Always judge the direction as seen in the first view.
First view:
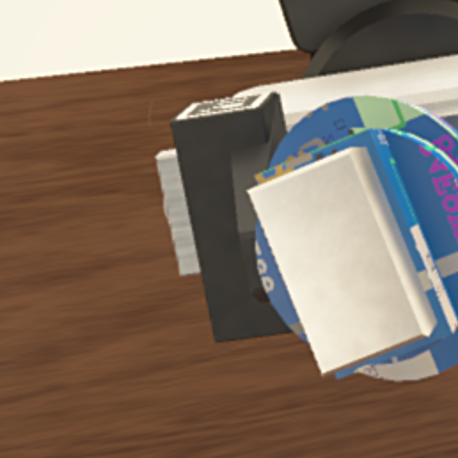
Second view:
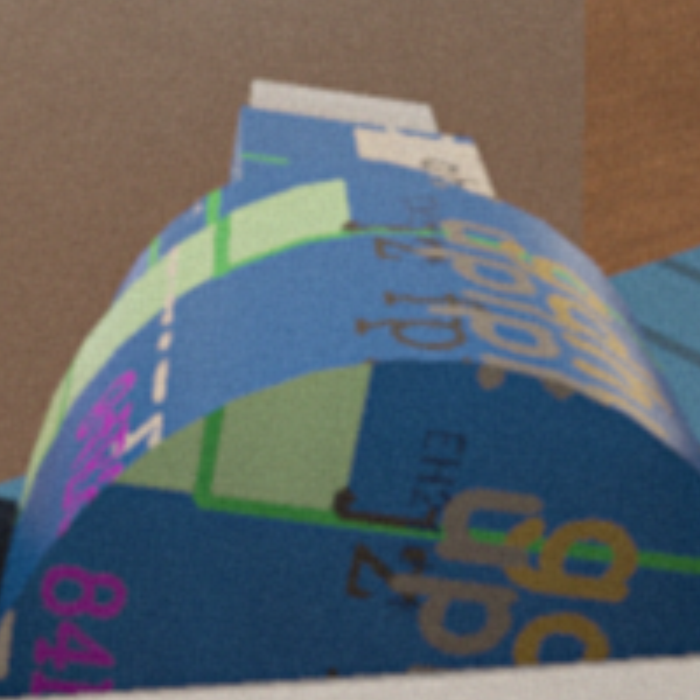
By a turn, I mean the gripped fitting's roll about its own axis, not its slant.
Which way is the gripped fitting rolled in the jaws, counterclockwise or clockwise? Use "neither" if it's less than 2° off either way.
Counterclockwise
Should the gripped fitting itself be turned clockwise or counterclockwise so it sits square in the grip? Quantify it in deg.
14° clockwise
